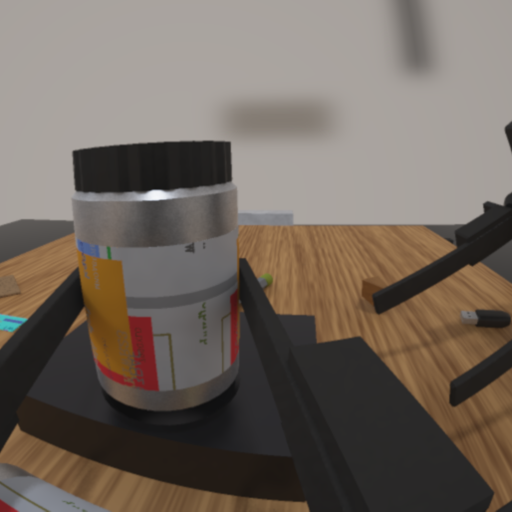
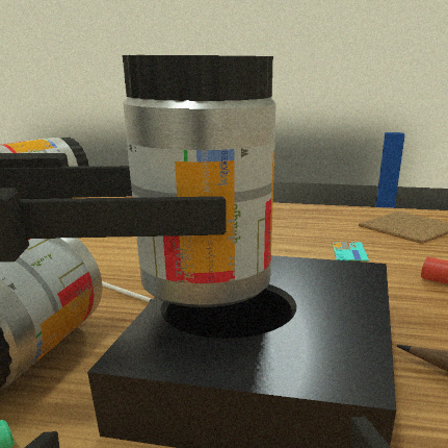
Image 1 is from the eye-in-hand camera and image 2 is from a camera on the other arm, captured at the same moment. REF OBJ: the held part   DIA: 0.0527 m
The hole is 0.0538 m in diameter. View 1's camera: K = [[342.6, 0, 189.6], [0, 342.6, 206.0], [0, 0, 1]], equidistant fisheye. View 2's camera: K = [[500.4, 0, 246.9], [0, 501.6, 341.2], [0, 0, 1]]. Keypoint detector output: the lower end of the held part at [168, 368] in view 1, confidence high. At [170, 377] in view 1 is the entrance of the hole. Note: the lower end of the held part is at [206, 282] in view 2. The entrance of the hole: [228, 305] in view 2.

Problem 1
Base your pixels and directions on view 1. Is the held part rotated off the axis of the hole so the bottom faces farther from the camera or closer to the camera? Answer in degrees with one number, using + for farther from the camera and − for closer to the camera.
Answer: -0.7

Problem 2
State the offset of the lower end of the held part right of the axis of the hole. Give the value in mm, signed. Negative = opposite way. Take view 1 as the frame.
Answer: -0.5

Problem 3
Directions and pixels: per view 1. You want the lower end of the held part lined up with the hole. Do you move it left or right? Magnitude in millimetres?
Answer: Right, 0.5 mm

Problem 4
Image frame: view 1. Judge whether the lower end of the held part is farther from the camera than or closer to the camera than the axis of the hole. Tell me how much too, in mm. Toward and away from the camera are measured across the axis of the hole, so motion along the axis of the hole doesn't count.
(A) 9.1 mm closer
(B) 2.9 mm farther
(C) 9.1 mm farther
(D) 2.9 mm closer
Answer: A

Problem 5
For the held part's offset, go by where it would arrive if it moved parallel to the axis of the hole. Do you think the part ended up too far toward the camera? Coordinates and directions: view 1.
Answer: Yes
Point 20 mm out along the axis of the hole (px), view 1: [166, 337]
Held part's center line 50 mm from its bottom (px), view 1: [157, 241]
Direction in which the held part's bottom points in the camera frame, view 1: [0.05, 0.99, 0.15]
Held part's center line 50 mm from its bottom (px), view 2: [201, 154]
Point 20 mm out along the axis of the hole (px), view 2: [227, 260]
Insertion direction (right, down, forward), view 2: [0.00, 0.87, 0.50]
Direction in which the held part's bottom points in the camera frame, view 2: [-0.01, 0.87, 0.49]
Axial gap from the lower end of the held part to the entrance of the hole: 11.2 mm
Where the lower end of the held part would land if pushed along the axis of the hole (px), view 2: [207, 306]
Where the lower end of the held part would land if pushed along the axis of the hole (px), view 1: [170, 390]
